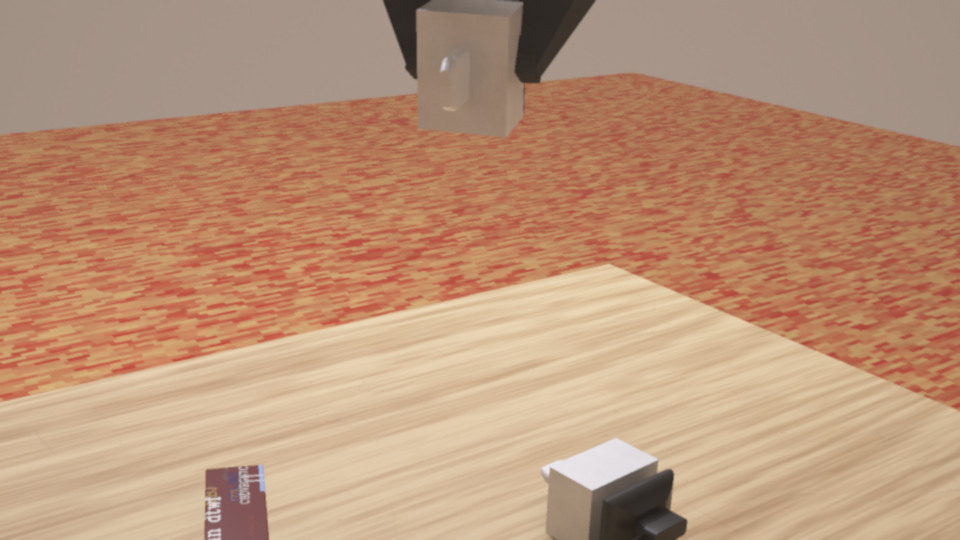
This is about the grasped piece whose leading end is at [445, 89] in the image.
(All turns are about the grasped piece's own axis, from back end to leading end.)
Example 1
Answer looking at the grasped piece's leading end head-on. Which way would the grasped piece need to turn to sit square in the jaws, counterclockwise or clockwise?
counterclockwise

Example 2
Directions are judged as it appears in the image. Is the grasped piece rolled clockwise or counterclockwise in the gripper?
clockwise

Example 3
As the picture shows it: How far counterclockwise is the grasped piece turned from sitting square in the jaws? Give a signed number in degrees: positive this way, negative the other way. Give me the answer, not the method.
-3
